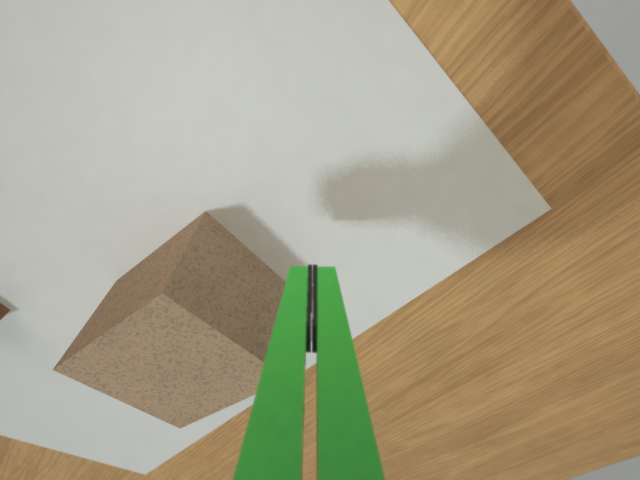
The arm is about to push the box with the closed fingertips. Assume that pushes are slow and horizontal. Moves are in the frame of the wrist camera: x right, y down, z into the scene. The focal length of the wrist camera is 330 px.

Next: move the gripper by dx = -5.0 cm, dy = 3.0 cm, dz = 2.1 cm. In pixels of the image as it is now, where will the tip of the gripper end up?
(195, 343)

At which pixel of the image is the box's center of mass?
(192, 324)

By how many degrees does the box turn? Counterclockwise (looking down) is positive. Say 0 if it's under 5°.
0

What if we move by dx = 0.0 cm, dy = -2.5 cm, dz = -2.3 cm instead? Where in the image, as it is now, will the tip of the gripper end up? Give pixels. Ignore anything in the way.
(310, 201)
